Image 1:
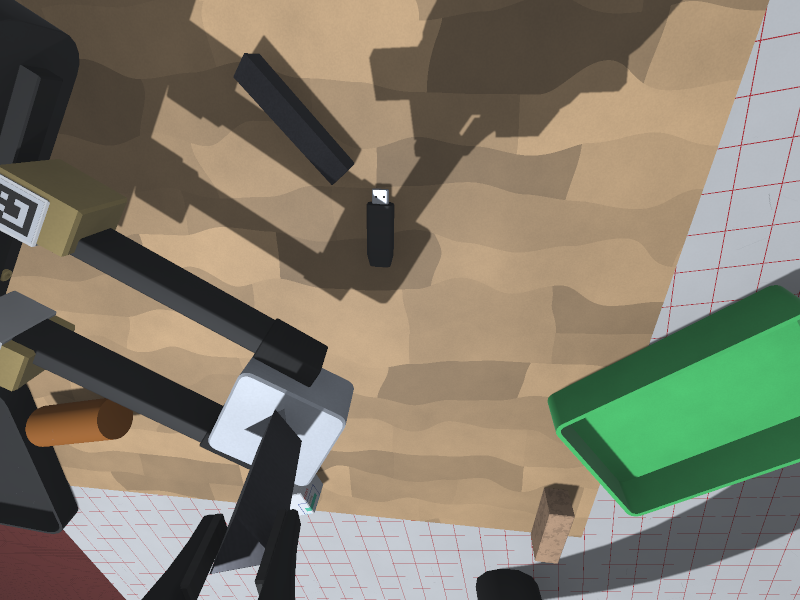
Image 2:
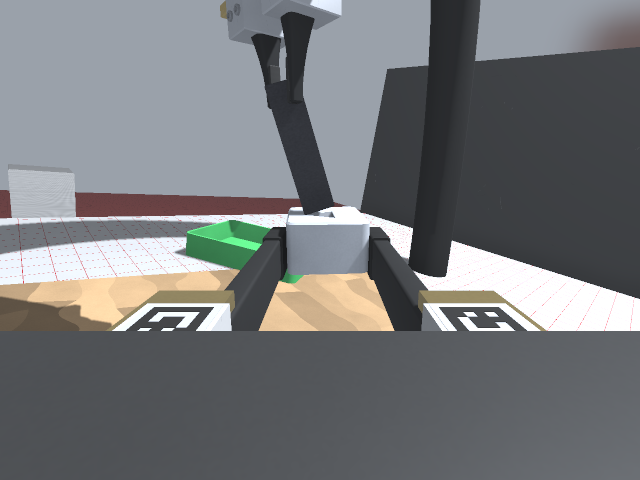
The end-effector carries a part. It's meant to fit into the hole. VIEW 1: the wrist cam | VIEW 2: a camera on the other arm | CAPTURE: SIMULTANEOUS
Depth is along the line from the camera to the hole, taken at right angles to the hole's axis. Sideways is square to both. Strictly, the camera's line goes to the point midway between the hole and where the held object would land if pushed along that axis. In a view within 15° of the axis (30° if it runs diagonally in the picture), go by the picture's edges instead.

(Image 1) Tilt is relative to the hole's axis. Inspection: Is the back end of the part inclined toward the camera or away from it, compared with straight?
The back end is inclined 16° toward the camera.

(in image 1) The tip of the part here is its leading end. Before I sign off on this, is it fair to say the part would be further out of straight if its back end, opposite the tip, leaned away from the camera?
No

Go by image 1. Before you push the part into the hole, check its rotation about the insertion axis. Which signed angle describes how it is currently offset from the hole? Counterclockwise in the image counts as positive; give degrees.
+34°

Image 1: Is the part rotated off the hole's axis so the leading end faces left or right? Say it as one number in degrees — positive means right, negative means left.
-3

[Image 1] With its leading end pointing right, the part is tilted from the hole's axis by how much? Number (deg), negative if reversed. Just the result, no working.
-3

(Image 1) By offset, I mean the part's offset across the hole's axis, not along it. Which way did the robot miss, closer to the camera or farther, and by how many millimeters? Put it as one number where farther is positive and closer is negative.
-1.7 mm

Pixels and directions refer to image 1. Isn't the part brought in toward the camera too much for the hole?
Yes

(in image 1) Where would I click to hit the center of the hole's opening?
[272, 429]

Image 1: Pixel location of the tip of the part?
[278, 431]

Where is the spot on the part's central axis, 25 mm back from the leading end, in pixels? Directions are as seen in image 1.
[267, 467]

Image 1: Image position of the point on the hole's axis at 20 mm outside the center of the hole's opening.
[253, 469]

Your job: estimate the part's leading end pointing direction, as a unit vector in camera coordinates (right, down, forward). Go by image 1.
[-0.14, -0.15, 0.98]

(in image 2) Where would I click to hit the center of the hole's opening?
[322, 214]

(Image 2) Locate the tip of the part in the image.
[318, 209]

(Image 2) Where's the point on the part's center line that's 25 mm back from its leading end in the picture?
[304, 160]

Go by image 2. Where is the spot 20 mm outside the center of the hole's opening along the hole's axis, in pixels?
[322, 173]

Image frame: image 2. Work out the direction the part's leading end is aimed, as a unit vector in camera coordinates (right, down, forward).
[0.28, 0.93, 0.23]

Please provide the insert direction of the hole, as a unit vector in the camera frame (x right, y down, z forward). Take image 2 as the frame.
[0.00, 0.97, 0.25]

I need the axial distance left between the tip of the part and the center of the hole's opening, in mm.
1.9

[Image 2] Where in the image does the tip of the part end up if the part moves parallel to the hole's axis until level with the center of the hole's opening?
[318, 213]

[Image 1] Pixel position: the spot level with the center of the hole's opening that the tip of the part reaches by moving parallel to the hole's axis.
[280, 428]

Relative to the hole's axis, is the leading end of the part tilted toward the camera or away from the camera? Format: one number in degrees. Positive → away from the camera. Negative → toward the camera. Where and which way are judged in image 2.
-1

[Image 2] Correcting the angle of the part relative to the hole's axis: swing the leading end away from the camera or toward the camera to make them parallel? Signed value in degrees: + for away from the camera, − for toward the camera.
1
